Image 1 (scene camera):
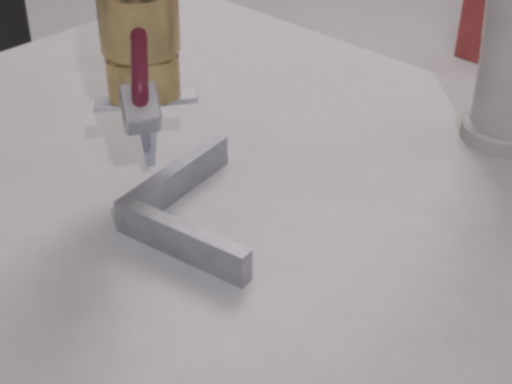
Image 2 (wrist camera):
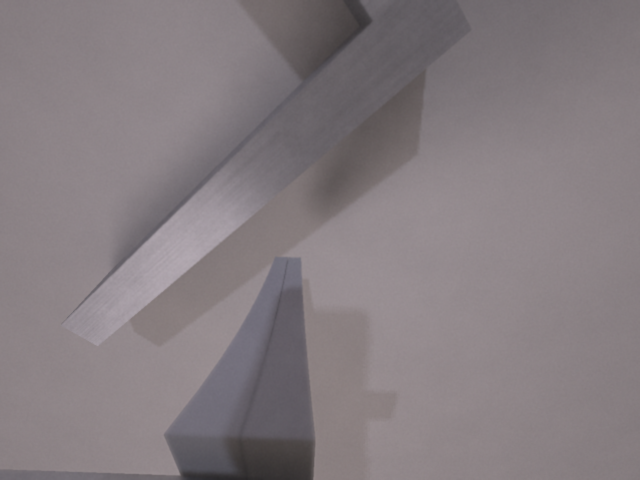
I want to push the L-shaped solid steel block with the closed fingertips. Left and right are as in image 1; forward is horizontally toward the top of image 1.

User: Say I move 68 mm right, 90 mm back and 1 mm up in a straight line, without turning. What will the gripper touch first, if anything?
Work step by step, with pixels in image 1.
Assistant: Path of the gripper's tip: (149, 163) to (216, 217)
Height above the table: 23 mm to 24 mm
After 18 mm, a finger hits the L-shaped solid steel block at (165, 167).
Answer: The L-shaped solid steel block
